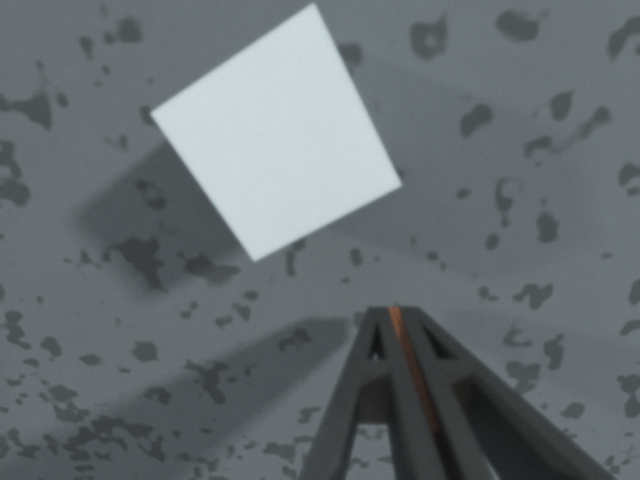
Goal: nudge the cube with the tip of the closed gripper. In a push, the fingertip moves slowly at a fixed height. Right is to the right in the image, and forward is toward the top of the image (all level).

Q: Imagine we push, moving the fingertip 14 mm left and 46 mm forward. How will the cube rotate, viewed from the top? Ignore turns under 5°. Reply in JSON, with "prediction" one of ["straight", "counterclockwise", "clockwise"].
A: {"prediction": "counterclockwise"}
